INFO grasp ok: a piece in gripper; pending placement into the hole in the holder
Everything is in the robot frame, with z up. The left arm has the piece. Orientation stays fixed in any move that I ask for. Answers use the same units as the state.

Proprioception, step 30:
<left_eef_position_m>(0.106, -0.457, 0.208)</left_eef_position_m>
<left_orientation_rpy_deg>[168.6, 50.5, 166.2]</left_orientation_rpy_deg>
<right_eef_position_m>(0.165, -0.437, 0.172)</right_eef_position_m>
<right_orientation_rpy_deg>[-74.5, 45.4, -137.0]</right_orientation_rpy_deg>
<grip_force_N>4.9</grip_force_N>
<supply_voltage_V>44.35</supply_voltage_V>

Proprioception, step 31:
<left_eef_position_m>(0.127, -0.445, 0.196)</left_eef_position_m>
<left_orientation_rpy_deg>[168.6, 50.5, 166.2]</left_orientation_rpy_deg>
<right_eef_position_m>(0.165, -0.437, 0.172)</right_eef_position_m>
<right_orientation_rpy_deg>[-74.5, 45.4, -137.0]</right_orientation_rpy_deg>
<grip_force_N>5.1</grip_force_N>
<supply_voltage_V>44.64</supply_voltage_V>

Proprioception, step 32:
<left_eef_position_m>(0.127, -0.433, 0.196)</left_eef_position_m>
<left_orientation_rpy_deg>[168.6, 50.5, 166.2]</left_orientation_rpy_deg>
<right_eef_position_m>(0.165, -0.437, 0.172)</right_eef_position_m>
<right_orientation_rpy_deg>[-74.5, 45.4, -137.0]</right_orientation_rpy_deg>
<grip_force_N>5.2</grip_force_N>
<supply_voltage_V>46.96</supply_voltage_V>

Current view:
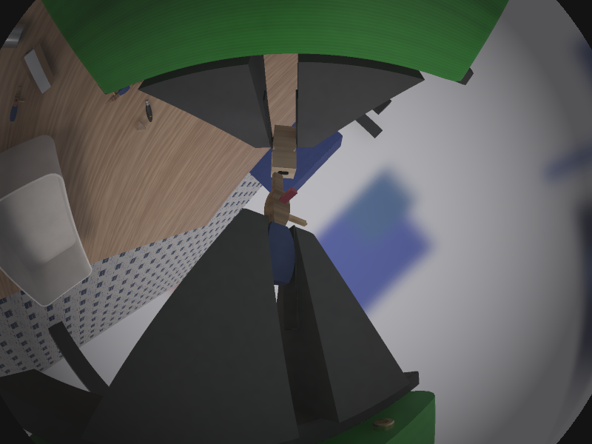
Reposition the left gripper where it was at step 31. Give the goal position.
(0.127, -0.445, 0.196)
